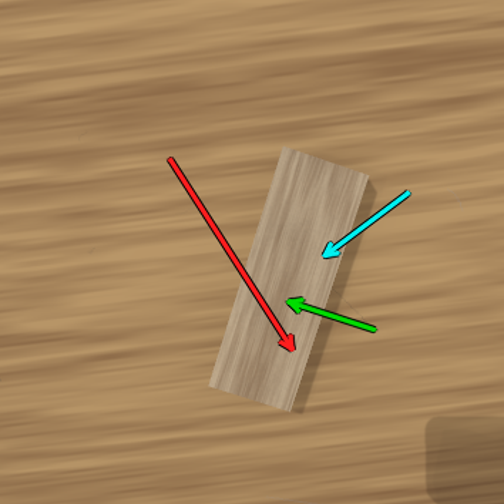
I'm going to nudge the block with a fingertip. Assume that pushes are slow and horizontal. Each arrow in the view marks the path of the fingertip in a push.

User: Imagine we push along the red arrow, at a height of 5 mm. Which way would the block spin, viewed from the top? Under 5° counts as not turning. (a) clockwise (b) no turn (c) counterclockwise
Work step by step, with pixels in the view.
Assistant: The push goes from (170, 159) to (291, 348).
In the view, it goes mostly down.
The center of mass is at (288, 280).
The push's line passes left of the center of mass.
Pushing down, left of the center of mass, turns it counterclockwise.
Answer: c
